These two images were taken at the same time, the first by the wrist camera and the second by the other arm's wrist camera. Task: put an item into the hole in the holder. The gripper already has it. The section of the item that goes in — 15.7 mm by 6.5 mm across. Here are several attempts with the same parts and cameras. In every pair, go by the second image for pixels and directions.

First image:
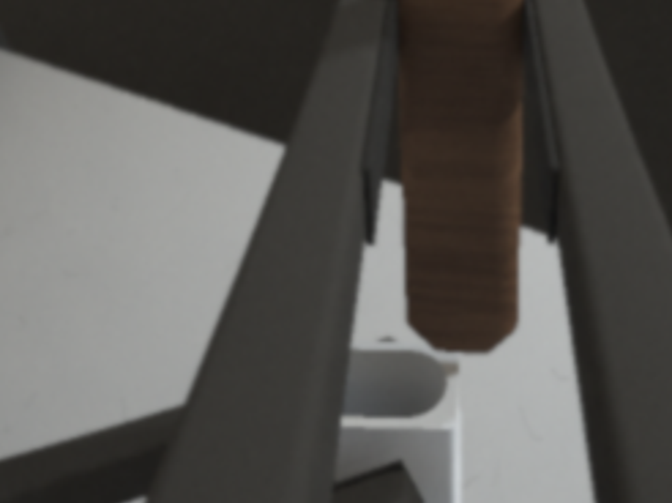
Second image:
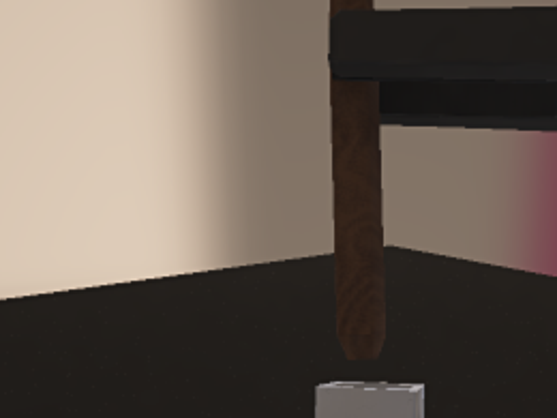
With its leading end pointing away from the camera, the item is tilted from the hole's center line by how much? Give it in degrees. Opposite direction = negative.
0
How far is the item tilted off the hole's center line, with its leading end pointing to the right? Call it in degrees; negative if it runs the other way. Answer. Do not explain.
4
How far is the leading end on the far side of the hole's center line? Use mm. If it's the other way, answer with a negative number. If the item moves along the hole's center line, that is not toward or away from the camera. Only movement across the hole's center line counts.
12
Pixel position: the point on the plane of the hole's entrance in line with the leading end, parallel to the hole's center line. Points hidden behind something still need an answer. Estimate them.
x=362, y=381

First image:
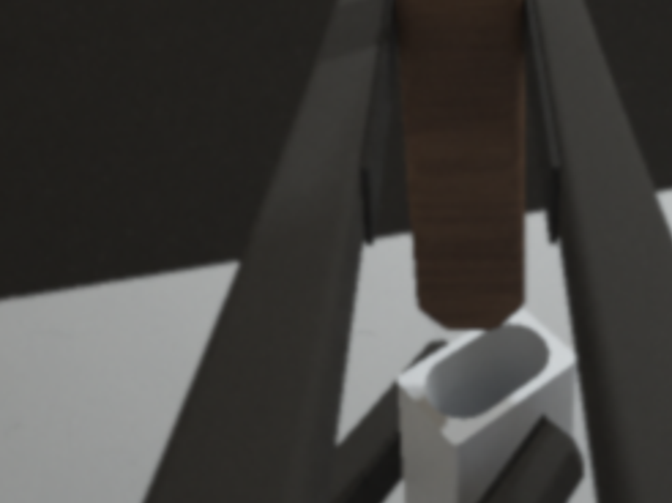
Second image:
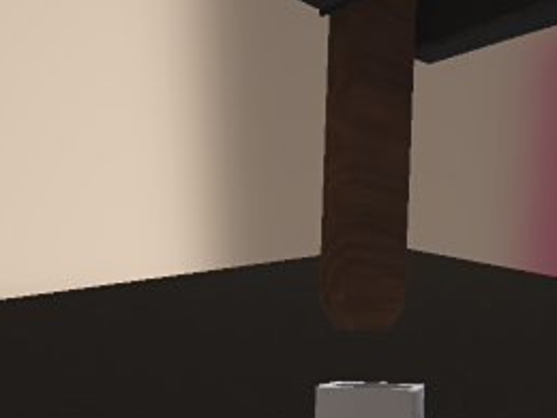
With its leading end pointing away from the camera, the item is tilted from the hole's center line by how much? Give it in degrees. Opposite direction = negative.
1
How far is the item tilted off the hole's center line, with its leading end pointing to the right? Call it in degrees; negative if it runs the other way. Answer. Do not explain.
0
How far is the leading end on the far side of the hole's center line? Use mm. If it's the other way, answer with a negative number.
-1
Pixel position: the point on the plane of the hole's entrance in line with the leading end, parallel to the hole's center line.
x=359, y=385

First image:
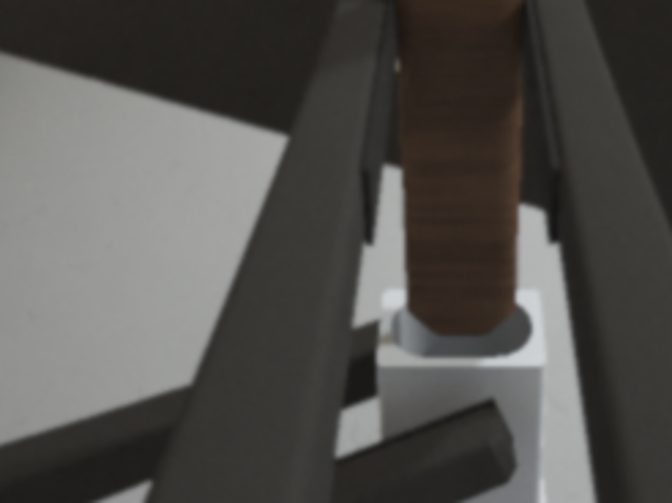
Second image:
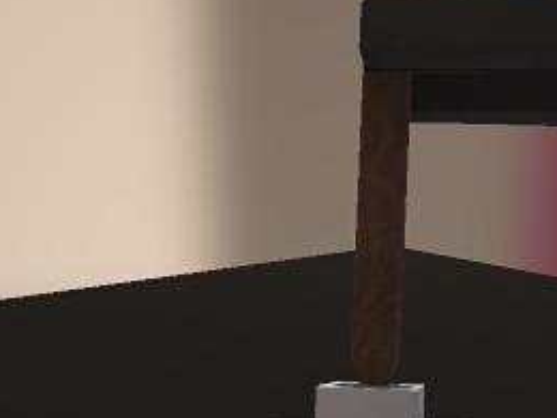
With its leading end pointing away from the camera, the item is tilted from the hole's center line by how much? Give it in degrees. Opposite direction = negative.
0
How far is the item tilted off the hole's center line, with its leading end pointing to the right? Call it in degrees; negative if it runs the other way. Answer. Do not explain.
0
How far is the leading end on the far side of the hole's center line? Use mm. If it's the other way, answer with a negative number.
0
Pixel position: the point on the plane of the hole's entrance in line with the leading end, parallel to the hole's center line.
x=375, y=385

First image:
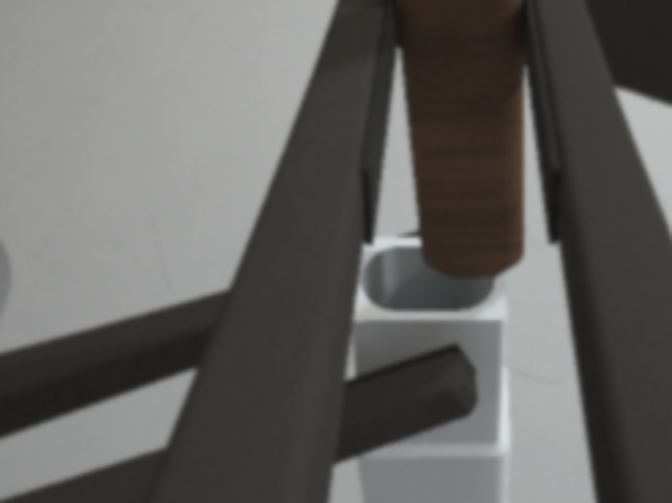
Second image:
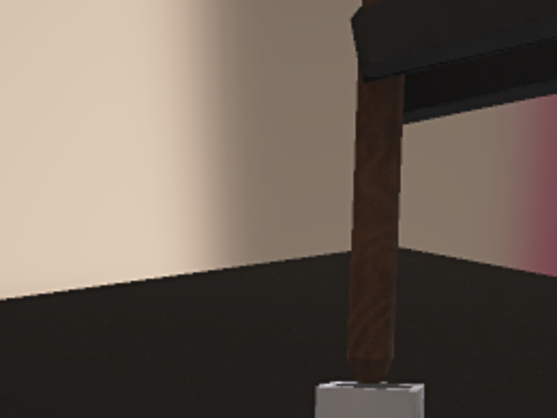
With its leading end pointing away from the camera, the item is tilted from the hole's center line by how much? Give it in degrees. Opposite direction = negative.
2
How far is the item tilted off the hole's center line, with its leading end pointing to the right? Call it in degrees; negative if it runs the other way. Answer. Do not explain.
0
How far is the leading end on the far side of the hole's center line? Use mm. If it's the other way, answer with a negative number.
7
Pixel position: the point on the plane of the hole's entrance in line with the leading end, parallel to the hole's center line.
x=370, y=383
